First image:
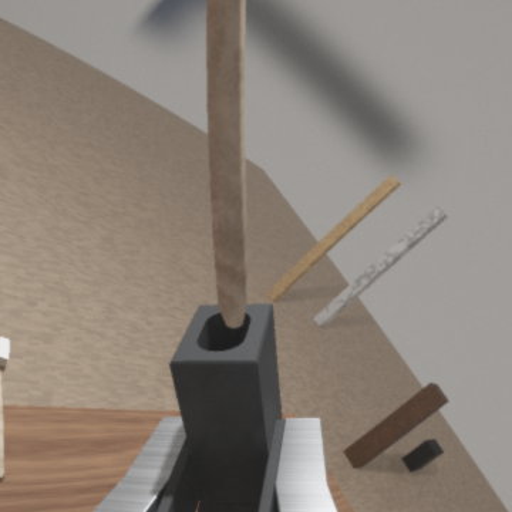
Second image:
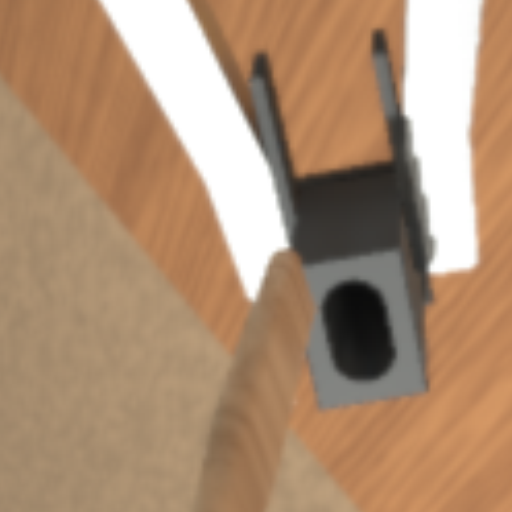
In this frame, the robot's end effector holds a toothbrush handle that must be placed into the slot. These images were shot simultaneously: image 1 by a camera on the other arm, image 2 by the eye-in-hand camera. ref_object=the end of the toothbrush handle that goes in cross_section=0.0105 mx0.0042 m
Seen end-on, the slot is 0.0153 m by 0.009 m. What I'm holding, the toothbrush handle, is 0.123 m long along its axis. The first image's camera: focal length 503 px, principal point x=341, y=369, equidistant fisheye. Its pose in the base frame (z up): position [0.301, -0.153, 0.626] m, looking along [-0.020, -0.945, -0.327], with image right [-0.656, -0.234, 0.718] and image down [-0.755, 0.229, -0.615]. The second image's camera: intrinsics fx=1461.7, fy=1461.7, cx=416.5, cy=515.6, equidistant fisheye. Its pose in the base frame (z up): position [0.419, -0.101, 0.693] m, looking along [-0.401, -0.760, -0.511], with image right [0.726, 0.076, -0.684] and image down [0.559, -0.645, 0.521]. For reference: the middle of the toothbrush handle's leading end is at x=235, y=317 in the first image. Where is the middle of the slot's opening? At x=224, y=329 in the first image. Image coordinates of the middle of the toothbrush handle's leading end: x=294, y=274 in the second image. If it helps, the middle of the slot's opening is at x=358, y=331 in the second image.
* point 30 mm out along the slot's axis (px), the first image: x=206, y=169
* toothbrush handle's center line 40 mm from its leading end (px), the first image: x=226, y=44
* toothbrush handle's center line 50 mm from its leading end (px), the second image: x=242, y=459
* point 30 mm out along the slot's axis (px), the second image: x=353, y=429
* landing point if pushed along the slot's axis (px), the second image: x=299, y=249
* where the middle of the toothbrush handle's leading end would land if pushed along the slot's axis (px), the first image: x=242, y=369
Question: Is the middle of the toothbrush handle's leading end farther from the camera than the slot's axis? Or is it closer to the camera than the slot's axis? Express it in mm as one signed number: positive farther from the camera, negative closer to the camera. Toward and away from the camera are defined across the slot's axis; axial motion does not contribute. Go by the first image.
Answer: -14
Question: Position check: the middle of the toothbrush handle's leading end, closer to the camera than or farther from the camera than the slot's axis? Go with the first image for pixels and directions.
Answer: closer
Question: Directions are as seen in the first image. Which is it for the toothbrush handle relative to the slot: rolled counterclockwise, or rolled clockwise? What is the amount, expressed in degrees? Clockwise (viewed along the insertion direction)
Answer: counterclockwise, 6°
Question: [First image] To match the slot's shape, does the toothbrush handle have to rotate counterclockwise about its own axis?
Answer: no
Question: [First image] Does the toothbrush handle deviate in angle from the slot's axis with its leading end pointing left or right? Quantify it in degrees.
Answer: left, 2°
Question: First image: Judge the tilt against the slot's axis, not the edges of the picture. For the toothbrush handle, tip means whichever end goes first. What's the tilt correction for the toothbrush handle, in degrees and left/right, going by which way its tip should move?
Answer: 2° right
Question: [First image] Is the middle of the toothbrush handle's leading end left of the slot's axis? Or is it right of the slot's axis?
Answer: right
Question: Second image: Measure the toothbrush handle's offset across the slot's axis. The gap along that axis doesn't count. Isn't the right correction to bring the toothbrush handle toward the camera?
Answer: No
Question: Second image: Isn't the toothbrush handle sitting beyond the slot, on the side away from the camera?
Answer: No
